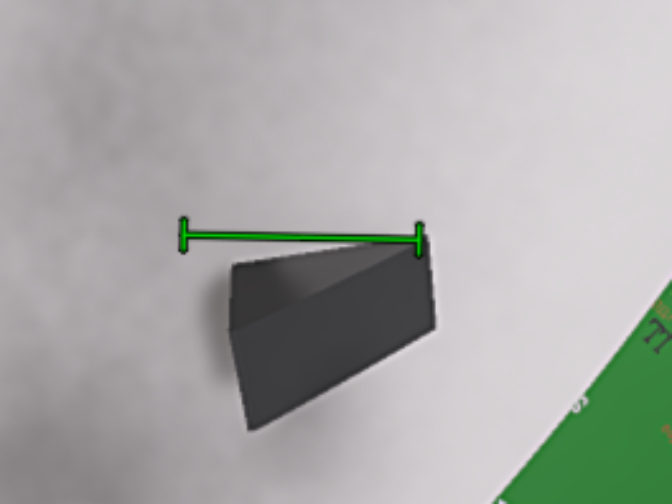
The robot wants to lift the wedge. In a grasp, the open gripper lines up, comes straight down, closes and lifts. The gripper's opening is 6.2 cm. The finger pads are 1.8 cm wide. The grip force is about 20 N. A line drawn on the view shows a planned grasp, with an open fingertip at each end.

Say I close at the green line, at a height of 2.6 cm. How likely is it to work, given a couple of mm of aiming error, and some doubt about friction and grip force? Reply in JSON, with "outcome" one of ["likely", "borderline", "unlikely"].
{"outcome": "unlikely"}
